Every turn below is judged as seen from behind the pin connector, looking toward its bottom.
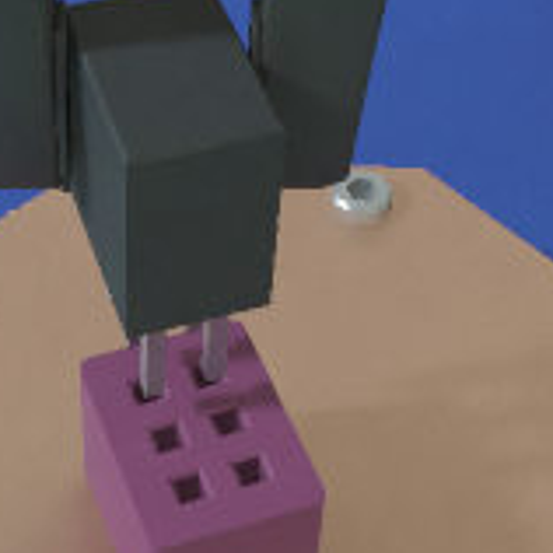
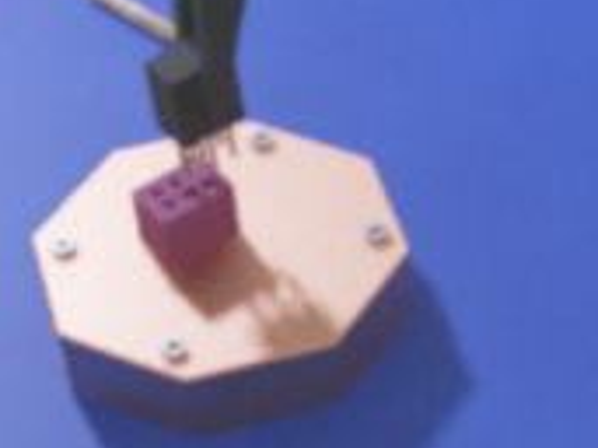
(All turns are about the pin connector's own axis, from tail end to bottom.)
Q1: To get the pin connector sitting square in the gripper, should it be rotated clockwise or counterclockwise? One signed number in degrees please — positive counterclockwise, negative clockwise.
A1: -17

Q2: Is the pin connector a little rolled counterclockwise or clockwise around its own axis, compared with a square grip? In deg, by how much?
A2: 17° counterclockwise
